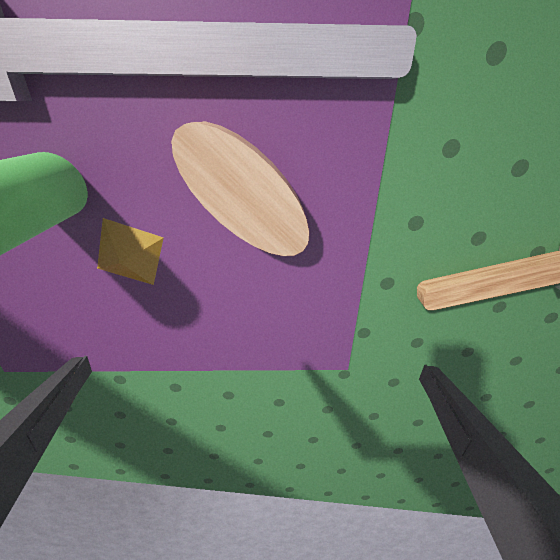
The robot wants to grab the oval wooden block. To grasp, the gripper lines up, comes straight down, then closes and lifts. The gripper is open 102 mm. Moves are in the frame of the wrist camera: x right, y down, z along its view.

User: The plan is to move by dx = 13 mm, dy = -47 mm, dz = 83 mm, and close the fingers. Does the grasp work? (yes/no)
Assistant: no
